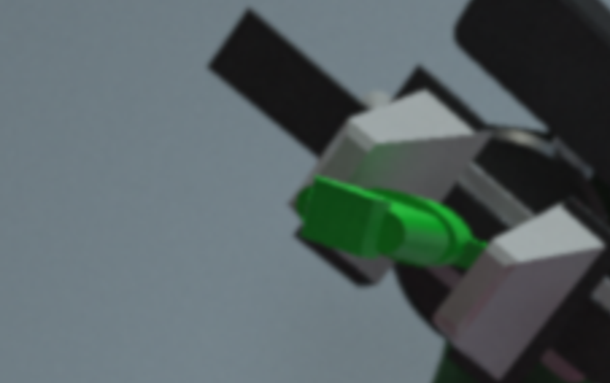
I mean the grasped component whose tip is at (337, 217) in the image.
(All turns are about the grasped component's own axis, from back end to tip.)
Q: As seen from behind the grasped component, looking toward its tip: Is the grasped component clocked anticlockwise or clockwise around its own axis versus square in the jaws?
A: clockwise

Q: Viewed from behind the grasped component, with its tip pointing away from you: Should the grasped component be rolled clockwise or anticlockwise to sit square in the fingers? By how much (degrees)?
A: anticlockwise, 21°

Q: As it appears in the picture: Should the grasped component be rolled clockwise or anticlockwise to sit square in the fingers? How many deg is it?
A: clockwise, 21°
